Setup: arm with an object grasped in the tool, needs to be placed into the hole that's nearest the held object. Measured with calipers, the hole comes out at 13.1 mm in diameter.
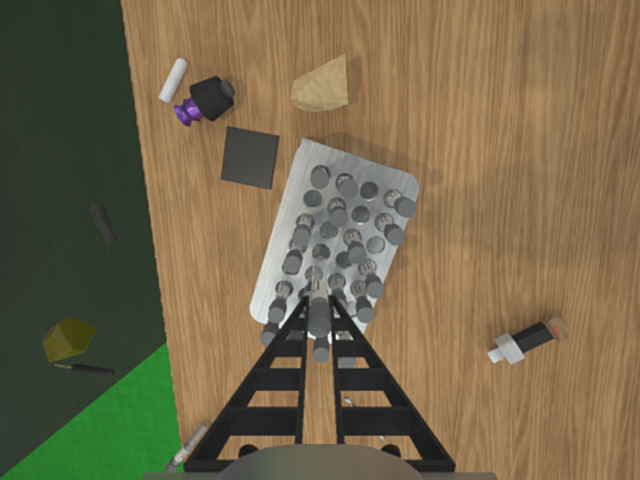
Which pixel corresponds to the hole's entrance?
(321, 252)

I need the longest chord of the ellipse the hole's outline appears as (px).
17 px

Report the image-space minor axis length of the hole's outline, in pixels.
16 px

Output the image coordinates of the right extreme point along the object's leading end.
(325, 261)

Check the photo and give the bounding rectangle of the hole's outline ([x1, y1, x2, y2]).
[312, 244, 329, 260]

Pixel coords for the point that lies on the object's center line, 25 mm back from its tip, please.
(319, 276)

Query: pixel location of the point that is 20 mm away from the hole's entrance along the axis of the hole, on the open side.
(320, 261)

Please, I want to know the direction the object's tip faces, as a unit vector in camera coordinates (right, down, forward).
[0.00, -0.31, 0.95]

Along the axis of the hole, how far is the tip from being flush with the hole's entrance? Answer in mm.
Unclear from this far: probably 11 to 39 mm. A closer look would help.

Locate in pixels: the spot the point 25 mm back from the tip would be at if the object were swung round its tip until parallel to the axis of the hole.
(318, 273)

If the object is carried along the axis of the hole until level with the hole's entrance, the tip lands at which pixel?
(320, 251)

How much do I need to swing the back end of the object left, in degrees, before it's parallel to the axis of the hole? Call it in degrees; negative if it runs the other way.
1

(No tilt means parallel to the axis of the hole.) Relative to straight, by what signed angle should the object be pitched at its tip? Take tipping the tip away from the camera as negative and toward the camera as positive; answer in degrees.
-4°

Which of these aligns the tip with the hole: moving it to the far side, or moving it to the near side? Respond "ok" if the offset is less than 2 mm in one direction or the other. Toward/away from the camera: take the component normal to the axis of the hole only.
ok

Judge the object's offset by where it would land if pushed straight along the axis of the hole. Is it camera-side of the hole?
Yes.
